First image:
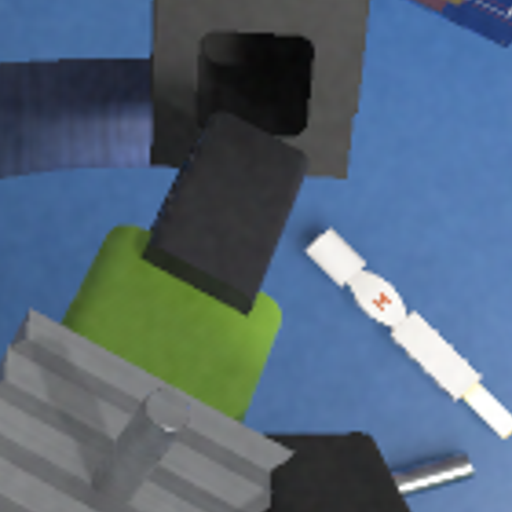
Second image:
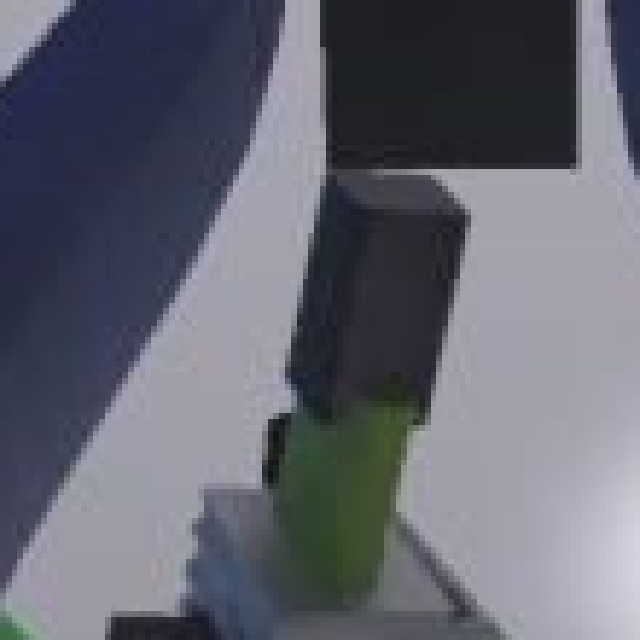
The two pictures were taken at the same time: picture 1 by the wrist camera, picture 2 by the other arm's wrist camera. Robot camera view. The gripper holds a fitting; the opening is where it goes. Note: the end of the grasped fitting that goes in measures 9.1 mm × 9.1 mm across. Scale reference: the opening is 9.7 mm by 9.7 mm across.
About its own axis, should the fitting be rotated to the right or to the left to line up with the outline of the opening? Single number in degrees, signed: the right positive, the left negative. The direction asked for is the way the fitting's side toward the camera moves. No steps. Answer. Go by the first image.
-23

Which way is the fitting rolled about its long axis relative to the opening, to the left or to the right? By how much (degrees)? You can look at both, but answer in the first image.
23° right

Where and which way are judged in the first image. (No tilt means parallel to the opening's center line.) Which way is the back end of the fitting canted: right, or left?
It's canted left.

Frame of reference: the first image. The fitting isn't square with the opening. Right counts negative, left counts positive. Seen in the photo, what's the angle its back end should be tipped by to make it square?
-13°

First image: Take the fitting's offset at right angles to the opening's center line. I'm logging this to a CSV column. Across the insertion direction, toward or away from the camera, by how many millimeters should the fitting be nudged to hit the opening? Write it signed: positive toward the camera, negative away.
4.3

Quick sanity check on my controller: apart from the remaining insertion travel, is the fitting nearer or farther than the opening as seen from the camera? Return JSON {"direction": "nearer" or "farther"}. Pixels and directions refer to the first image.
{"direction": "farther"}

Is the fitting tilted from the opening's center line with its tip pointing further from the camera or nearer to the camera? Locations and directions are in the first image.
Nearer

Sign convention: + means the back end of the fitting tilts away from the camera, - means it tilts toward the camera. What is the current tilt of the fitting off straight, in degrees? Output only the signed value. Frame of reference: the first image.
+12
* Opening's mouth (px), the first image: [253, 84]
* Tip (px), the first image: [244, 165]
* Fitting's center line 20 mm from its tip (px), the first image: [171, 326]
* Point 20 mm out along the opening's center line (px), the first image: [245, 197]
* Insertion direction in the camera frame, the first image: [0.20, -0.49, 0.85]
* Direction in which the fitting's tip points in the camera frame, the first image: [0.40, -0.62, 0.67]
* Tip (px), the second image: [398, 190]
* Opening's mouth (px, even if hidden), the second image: [455, 110]
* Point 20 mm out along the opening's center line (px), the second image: [458, 331]
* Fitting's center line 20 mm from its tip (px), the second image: [349, 426]
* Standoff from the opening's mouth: 6.9 mm
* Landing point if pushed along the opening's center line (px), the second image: [396, 111]
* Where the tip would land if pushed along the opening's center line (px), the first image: [246, 128]
